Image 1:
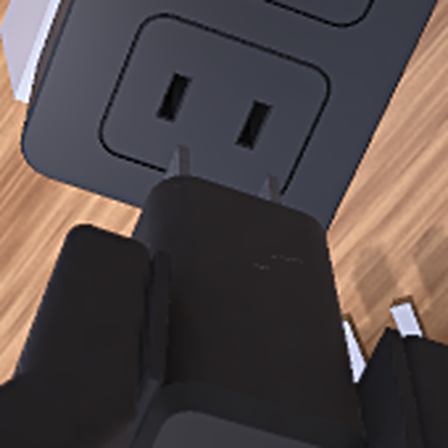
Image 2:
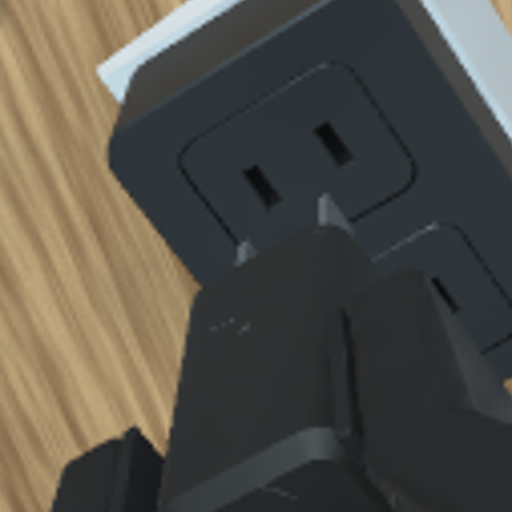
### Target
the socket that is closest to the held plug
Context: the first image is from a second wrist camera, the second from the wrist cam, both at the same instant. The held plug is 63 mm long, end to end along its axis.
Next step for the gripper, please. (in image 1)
It's lined up and straight, so push it straight in.
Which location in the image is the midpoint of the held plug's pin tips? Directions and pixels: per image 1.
(219,179)
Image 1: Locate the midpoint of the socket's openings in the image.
(214,111)
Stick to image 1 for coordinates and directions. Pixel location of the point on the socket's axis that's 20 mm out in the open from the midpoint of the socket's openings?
(218,173)
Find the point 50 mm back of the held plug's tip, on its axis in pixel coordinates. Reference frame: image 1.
(235,402)
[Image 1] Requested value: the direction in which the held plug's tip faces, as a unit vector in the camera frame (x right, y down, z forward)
[-0.06, -0.43, 0.90]
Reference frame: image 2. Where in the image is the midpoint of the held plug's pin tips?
(295,235)
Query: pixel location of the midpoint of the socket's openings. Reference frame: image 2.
(298,167)
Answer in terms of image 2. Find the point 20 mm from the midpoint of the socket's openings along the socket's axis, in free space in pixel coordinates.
(295,228)
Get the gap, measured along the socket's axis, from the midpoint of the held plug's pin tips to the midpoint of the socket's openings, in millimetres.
22.0 mm
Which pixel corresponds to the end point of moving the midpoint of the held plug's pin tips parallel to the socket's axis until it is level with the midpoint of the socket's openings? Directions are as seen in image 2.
(298,168)
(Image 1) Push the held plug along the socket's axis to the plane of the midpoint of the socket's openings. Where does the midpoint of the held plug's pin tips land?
(214,110)
